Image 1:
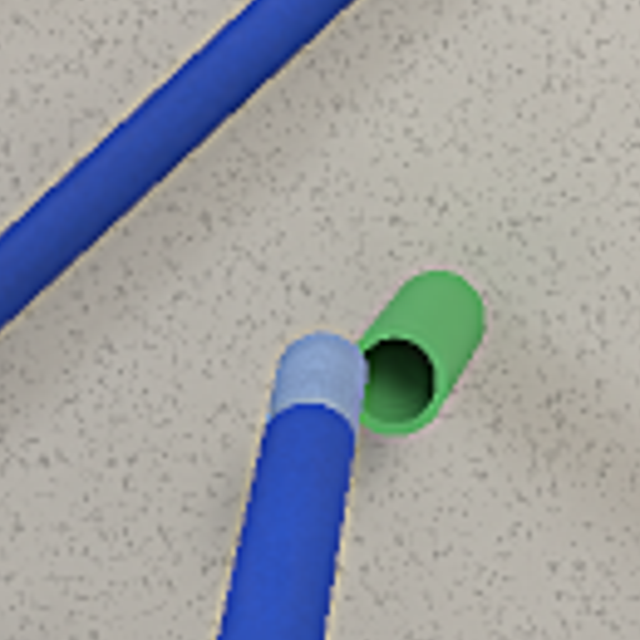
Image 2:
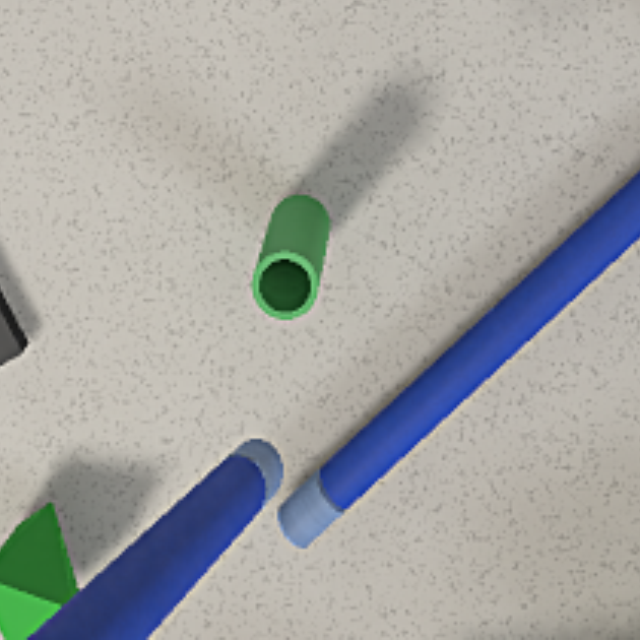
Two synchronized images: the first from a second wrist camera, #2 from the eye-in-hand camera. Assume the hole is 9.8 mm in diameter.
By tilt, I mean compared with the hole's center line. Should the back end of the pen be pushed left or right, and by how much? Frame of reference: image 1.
Left, 7°
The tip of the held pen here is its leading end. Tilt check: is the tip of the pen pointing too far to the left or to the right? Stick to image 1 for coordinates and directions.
left
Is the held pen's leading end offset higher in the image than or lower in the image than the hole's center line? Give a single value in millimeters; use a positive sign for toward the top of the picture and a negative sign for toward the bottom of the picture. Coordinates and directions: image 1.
11.9
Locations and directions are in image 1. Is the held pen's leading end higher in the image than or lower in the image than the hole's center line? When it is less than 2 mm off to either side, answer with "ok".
Higher
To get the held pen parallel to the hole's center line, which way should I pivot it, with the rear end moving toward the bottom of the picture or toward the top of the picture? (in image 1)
Up
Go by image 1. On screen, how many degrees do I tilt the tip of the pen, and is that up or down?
18°, down
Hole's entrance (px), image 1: [395, 380]
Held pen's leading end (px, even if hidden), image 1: [323, 366]
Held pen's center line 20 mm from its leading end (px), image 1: [298, 496]
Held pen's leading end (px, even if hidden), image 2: [257, 469]
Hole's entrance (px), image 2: [285, 285]
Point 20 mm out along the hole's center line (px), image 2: [271, 341]
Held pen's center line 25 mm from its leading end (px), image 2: [214, 513]
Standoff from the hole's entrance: 35.9 mm
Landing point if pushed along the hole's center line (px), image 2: [284, 351]
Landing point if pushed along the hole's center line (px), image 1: [397, 275]
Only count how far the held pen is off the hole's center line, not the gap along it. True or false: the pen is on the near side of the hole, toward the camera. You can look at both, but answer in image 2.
False
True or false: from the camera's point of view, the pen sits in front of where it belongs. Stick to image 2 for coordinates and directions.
False
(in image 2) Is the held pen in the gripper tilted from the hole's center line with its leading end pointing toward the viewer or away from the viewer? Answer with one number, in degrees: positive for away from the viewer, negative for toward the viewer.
16
